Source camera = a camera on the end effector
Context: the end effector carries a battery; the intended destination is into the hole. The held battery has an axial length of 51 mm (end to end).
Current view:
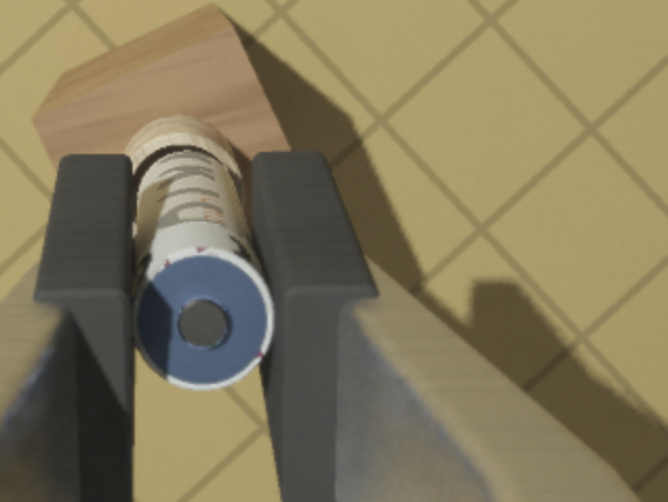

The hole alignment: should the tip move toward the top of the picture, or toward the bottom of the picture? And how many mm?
0.5 mm down
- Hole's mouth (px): (181, 197)
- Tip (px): (187, 200)
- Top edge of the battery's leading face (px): (187, 150)
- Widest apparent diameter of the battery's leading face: 100 px
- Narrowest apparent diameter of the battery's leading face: 98 px
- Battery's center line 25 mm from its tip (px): (193, 249)
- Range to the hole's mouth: 16.9 cm
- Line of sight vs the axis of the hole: 13°
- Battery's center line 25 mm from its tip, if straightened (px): (193, 249)
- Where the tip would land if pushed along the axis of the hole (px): (186, 194)
